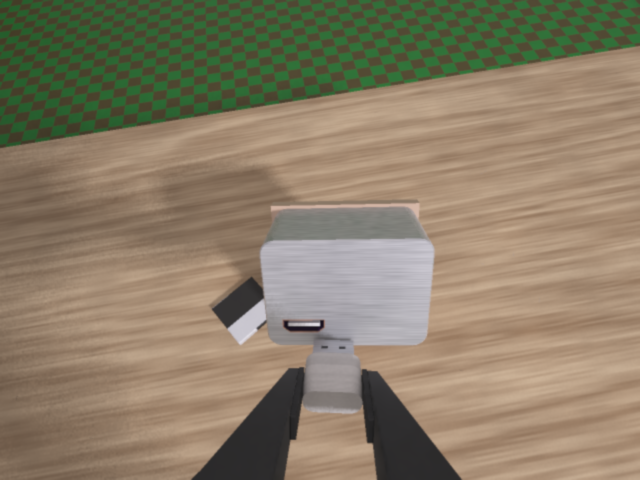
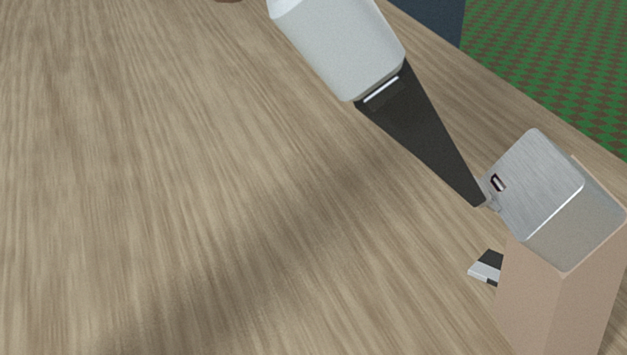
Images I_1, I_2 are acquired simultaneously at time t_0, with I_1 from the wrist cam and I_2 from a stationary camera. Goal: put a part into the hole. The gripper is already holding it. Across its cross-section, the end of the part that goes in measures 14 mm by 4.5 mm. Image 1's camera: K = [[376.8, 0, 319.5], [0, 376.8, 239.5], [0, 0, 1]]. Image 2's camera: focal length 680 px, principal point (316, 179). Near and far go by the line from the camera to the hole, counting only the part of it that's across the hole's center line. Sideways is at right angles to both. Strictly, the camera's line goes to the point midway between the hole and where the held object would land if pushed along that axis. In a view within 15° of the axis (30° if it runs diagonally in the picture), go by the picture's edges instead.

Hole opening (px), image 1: (303, 325)
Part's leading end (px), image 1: (333, 344)
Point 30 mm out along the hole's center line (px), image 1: (294, 389)
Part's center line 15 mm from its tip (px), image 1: (332, 374)
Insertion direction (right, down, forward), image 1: [0.05, -0.39, 0.92]
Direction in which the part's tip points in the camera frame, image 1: [0.05, -0.39, 0.92]
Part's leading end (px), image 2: (493, 203)
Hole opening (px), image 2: (497, 183)
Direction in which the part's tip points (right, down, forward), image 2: [0.76, 0.49, 0.44]
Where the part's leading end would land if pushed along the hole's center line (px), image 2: (494, 204)
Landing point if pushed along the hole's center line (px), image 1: (333, 342)
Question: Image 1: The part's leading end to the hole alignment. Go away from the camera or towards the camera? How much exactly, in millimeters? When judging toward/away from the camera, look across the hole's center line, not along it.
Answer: 6 mm towards
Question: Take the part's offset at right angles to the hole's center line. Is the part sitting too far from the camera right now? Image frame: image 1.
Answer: Yes
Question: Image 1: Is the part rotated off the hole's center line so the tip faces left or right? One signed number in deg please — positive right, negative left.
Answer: 0
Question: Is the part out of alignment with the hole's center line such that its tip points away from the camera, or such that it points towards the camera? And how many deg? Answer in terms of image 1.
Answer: 0 degrees
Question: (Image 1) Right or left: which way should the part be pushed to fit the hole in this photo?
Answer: It should be pushed to the left.
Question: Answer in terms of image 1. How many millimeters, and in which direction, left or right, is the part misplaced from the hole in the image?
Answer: 11 mm, right
